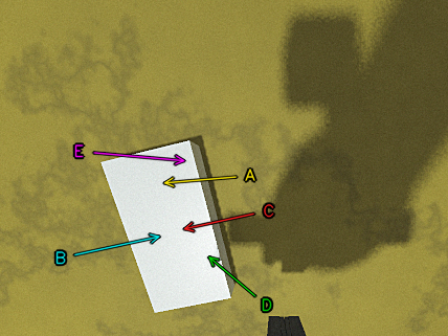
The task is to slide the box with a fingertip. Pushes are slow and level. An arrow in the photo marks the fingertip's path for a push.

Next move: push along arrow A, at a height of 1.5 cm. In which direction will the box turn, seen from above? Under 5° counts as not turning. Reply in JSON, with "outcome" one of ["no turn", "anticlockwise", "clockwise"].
{"outcome": "anticlockwise"}
